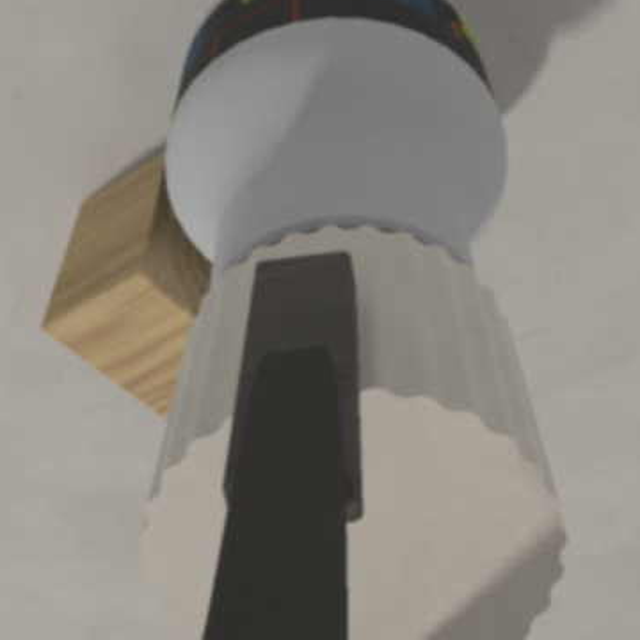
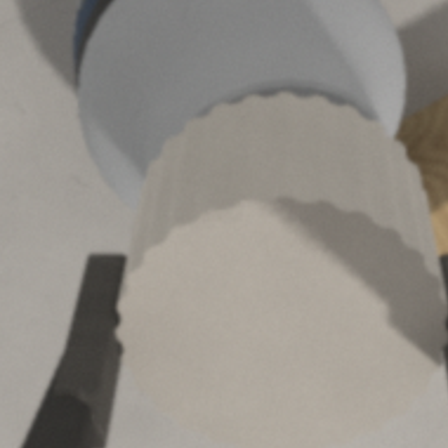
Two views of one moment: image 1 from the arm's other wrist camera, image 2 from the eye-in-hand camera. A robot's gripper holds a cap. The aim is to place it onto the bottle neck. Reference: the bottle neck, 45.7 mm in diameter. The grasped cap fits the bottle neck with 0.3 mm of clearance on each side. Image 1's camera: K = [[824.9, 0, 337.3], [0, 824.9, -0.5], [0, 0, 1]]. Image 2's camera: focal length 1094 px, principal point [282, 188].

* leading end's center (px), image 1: [349, 366]
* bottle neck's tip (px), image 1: [345, 321]
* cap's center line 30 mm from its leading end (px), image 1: [352, 549]
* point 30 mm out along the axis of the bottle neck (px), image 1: [354, 507]
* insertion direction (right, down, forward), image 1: [-0.04, -0.50, 0.87]
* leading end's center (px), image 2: [282, 220]
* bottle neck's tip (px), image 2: [279, 192]
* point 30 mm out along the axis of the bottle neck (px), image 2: [316, 291]
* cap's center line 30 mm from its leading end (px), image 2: [282, 331]
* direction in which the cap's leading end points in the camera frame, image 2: [0.00, -0.55, 0.84]
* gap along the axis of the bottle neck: 10 mm
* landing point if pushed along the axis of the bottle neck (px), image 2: [272, 191]
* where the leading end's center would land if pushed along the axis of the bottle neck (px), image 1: [346, 315]

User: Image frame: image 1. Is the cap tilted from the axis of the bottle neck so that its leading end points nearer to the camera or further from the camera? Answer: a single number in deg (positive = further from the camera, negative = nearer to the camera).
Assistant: +11

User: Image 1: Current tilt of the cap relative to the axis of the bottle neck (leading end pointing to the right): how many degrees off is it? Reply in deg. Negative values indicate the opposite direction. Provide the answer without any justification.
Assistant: +2

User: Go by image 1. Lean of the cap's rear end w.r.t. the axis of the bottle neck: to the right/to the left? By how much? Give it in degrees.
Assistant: left, 2°
